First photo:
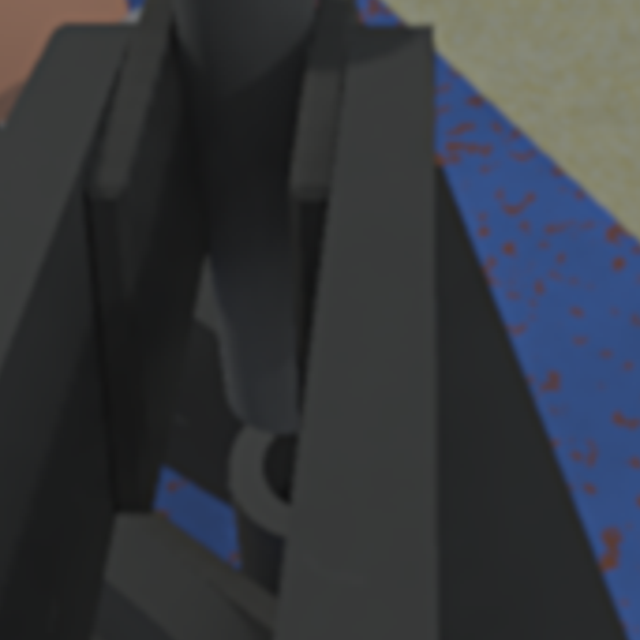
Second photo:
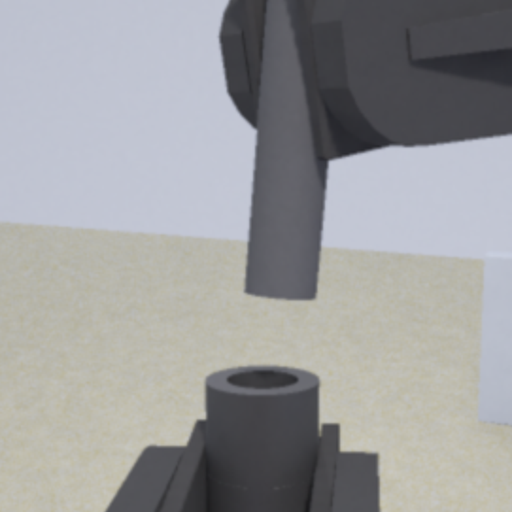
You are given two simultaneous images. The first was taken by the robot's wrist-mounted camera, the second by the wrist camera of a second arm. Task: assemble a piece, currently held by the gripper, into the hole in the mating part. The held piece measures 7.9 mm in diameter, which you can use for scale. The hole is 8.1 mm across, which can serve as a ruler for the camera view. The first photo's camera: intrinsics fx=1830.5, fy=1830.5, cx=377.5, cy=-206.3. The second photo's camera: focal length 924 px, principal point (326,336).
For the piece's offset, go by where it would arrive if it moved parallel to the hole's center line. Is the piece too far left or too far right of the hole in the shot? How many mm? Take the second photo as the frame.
Right, 1.9 mm
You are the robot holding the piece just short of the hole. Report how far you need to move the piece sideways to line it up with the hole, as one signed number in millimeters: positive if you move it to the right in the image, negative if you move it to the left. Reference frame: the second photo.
-1.9 mm
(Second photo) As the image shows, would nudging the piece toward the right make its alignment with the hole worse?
Yes
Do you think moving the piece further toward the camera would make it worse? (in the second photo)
Yes
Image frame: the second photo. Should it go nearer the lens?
No
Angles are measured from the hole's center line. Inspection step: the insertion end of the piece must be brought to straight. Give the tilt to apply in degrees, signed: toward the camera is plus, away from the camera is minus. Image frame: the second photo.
-3°
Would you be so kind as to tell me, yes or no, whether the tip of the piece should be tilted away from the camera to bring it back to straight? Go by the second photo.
Yes
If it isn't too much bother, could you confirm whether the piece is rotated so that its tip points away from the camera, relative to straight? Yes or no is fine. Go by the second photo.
No
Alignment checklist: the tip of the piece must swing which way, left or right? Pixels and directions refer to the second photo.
right
